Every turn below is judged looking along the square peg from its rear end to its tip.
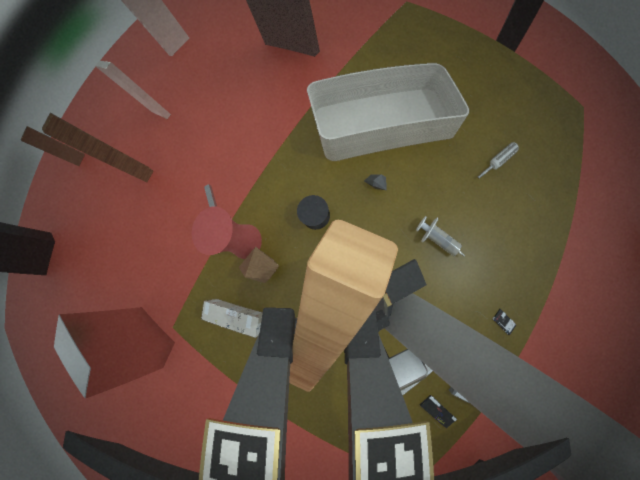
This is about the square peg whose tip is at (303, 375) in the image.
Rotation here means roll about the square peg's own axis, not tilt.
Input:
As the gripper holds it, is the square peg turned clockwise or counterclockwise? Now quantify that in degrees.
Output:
clockwise, 24 degrees
